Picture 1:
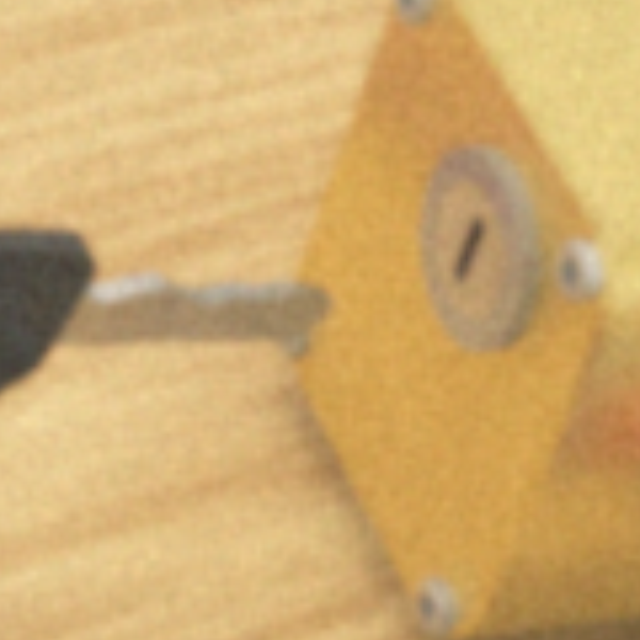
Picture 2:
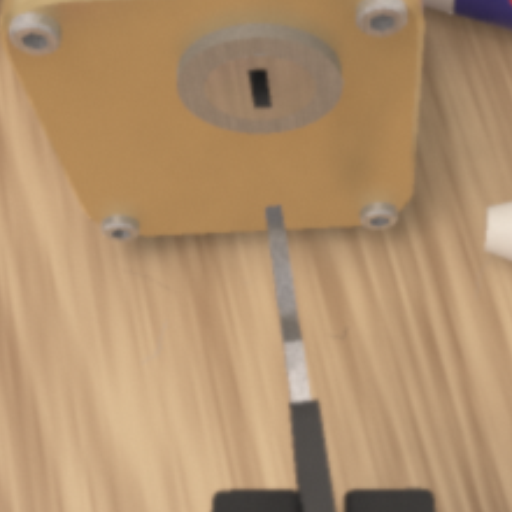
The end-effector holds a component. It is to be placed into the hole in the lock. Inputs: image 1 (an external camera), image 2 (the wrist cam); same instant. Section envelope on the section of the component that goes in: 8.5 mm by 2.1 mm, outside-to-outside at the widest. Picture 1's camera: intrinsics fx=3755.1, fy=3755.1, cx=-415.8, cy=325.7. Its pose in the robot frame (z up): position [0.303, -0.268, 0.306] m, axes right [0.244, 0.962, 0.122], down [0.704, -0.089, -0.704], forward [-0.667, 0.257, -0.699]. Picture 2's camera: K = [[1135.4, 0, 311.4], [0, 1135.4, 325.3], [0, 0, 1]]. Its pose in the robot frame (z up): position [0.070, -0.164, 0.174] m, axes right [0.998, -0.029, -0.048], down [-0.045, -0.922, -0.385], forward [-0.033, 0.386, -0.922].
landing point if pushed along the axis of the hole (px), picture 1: [459, 292]
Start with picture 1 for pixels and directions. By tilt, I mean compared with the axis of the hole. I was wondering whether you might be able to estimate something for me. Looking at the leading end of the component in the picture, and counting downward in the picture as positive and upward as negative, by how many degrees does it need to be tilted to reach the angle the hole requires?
-4°
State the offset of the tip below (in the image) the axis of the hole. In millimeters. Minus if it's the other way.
4
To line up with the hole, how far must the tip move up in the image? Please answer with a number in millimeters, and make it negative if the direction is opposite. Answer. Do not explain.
4
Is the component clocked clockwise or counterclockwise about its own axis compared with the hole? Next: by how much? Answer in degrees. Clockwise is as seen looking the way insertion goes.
2° clockwise
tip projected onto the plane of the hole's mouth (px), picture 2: [271, 110]
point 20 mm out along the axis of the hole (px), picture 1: [293, 266]
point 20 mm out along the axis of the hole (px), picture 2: [261, 225]
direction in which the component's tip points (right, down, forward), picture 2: [-0.13, -0.81, 0.57]
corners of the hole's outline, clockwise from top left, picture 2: [247, 69], [266, 68], [272, 107], [254, 108]
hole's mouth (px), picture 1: [469, 250]
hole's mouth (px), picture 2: [260, 88]
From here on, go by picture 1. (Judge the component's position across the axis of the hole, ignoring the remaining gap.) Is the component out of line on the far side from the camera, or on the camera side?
On the far side from the camera, 3 mm.
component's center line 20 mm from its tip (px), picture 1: [169, 308]
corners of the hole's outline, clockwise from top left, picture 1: [476, 211], [486, 227], [462, 288], [452, 272]
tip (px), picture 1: [325, 305]
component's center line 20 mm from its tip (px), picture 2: [291, 339]
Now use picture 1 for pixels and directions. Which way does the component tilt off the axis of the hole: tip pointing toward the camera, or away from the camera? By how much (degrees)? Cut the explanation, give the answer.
13° away
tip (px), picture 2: [273, 212]
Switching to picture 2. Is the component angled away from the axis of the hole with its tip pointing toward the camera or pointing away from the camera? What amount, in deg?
13° away
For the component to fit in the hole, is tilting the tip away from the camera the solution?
No
